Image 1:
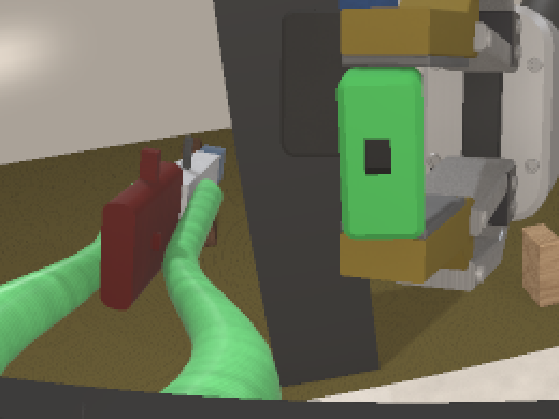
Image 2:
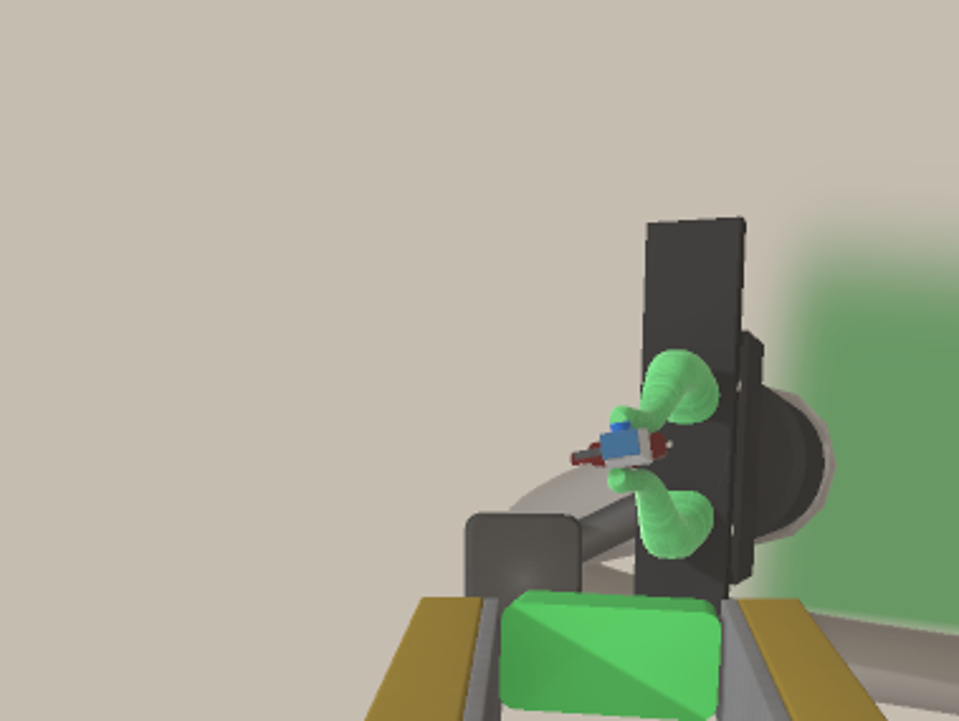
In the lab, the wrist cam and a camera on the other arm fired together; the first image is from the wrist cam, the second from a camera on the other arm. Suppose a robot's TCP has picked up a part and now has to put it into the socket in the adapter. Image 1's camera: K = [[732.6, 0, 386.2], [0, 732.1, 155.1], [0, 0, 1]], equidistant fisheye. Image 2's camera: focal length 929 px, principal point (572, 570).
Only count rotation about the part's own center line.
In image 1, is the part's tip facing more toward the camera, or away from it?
away
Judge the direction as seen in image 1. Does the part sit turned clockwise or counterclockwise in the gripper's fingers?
clockwise
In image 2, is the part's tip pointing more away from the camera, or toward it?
toward
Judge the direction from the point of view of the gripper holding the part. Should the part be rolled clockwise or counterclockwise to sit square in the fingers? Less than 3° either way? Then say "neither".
counterclockwise
